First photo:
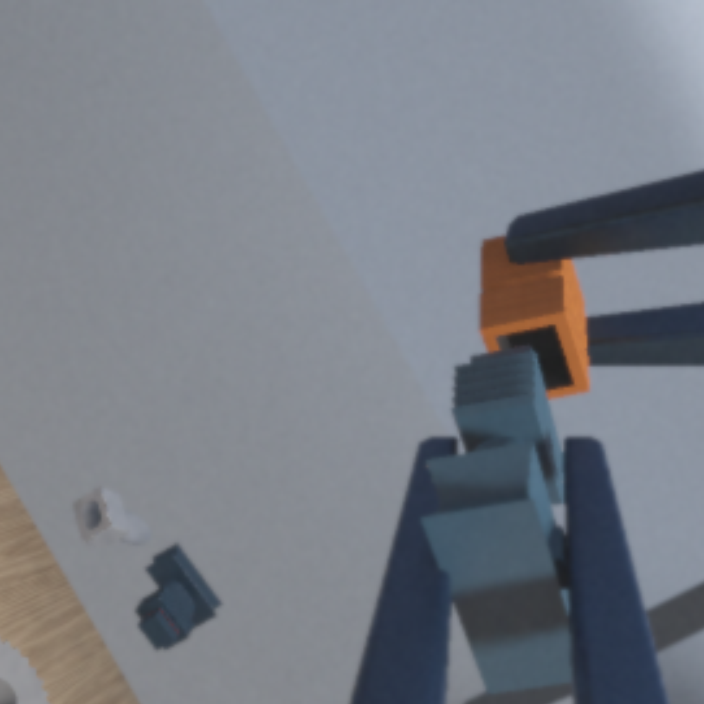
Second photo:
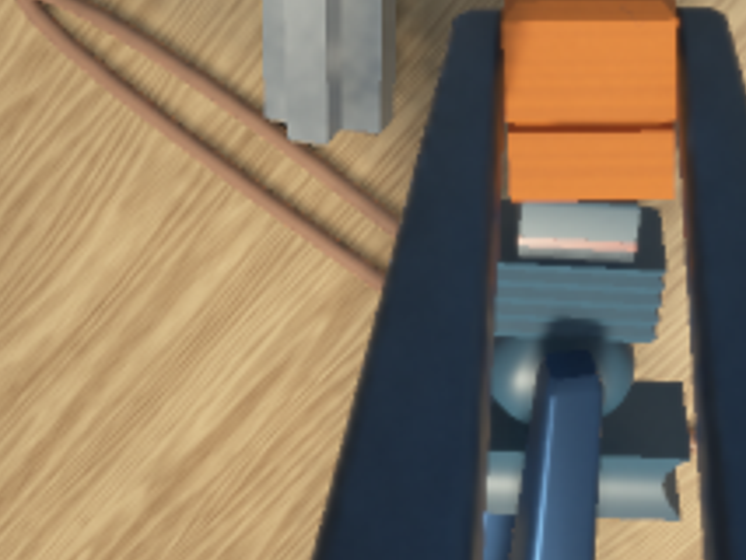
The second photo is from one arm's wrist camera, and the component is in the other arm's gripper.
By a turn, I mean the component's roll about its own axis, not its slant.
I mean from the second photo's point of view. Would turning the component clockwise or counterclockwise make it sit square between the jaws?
counterclockwise
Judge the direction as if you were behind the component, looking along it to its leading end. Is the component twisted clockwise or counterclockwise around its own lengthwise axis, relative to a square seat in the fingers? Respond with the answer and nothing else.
counterclockwise
